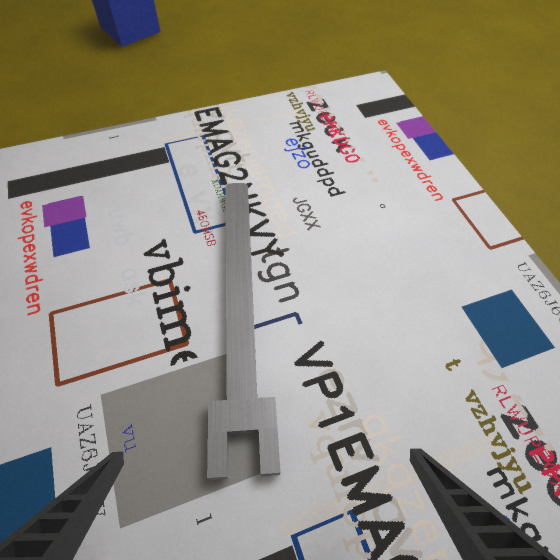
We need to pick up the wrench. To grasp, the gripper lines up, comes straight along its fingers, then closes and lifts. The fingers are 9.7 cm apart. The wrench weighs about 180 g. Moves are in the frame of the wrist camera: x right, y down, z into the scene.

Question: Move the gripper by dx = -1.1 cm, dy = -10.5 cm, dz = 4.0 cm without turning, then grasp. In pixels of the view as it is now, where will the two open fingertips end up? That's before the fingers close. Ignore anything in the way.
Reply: (131, 173) and (356, 175)

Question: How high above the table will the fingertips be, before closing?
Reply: 7.2 cm

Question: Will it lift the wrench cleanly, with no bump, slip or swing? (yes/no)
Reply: no

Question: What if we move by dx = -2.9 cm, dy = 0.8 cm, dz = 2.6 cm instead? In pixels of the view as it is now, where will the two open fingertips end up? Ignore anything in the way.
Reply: (75, 450) and (319, 448)

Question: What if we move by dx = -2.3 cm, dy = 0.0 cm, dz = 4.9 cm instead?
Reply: (112, 411) and (325, 410)
